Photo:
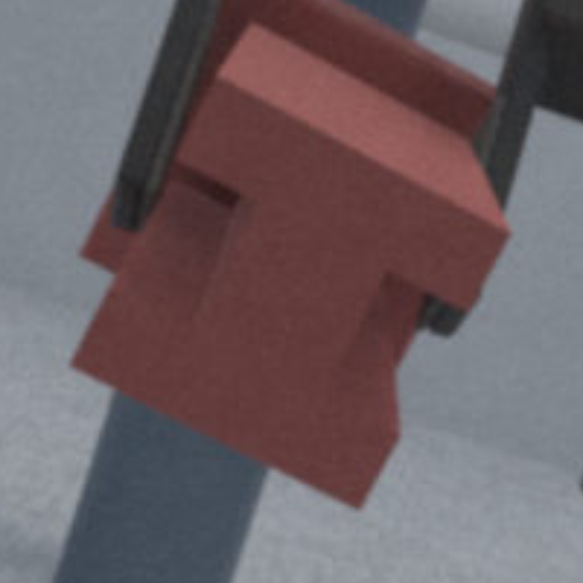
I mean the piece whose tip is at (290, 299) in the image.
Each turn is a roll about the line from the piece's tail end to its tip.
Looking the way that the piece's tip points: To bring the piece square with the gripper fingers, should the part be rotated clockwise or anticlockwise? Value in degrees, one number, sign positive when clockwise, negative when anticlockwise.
9
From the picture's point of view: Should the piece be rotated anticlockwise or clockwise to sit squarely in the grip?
anticlockwise
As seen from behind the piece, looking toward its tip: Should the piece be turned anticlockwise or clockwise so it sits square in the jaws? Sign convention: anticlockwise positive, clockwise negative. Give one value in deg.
-9
